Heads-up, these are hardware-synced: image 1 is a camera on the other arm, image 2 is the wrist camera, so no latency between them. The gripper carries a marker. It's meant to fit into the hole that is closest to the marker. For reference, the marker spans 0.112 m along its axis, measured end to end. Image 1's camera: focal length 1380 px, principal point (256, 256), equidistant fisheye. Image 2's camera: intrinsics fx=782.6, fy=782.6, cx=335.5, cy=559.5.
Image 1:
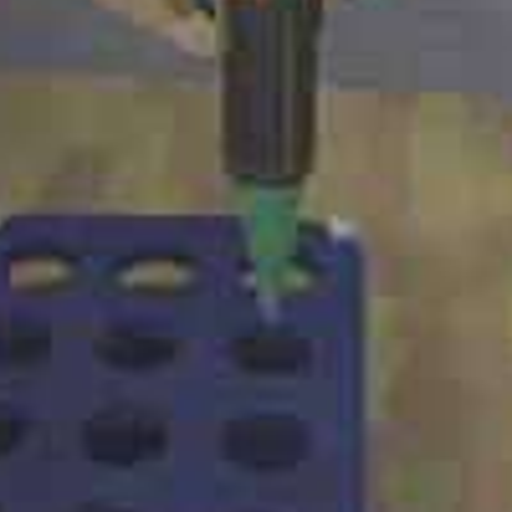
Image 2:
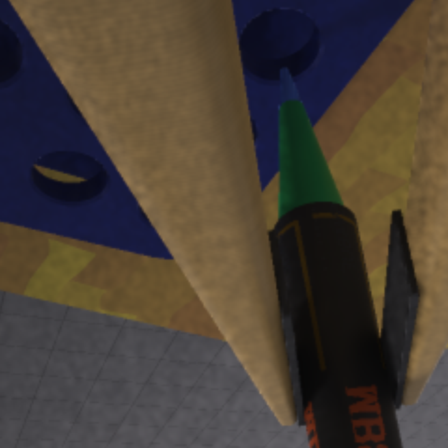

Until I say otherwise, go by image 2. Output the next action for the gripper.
It's lined up and straight, so push it straight in.
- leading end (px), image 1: (271, 323)
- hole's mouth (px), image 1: (271, 345)
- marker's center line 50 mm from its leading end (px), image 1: (269, 115)
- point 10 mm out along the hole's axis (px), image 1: (271, 308)
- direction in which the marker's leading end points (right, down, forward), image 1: [0.01, 0.81, 0.59]
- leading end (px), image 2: (284, 71)
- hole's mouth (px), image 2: (280, 49)
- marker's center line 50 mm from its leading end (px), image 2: (323, 276)
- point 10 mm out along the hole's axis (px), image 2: (287, 87)
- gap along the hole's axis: 6 mm
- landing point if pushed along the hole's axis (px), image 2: (279, 48)
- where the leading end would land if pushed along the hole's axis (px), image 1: (271, 345)
